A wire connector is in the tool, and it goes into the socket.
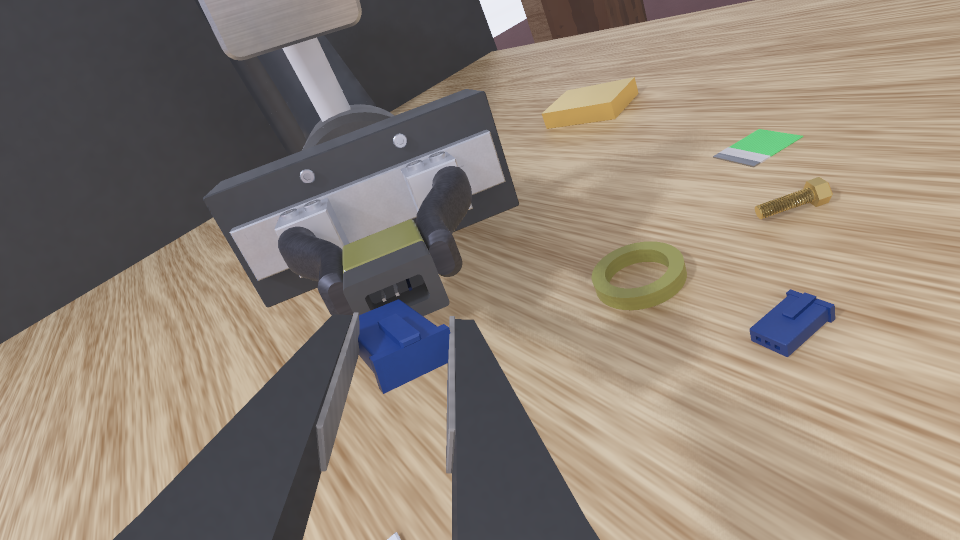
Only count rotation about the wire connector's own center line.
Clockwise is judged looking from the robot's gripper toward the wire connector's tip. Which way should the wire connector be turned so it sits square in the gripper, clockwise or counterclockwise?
Clockwise
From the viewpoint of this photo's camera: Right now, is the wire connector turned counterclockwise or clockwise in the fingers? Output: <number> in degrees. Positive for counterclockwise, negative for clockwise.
18
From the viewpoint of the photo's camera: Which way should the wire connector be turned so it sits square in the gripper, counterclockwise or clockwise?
Clockwise
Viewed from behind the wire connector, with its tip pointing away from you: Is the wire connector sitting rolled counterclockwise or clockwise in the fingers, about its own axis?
Counterclockwise
